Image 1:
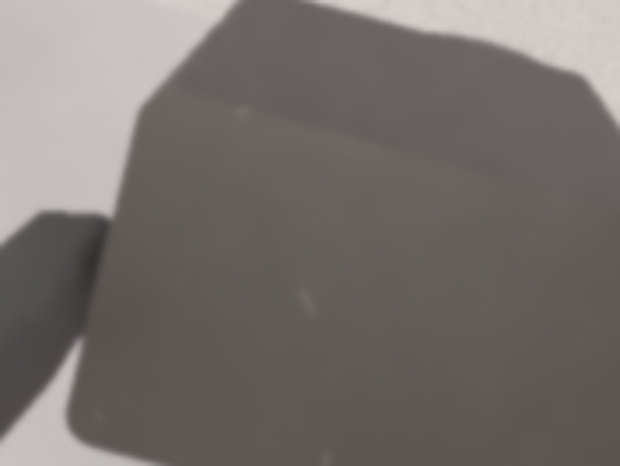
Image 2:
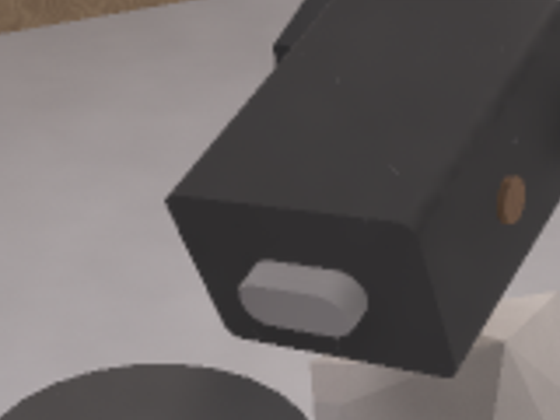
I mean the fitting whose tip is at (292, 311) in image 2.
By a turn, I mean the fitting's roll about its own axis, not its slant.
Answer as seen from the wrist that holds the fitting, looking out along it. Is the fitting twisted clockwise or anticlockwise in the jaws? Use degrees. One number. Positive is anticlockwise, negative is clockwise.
-13

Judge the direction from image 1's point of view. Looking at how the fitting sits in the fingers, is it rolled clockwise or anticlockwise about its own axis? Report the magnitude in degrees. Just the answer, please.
clockwise, 13°

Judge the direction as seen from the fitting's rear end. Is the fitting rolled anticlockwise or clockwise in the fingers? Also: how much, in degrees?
clockwise, 13°
